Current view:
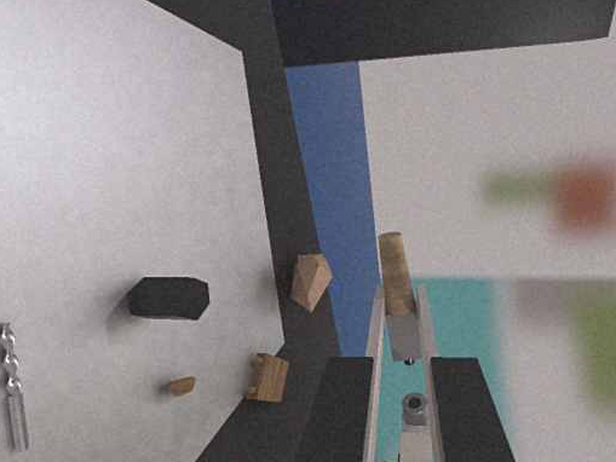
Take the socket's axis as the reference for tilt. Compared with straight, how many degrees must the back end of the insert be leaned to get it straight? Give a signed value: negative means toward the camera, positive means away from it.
-3°
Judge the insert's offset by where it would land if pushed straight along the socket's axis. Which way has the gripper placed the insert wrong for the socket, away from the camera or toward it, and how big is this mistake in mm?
Away from the camera, 16.3 mm.
